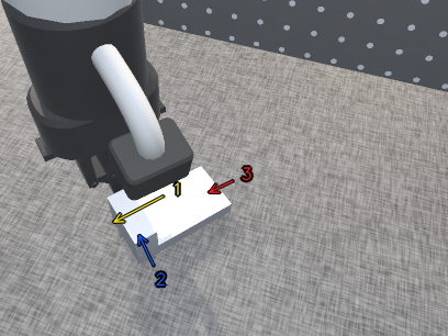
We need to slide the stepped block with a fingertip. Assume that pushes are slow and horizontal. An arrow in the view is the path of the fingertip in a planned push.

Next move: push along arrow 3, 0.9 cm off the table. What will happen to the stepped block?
It slides along with almost no turn.
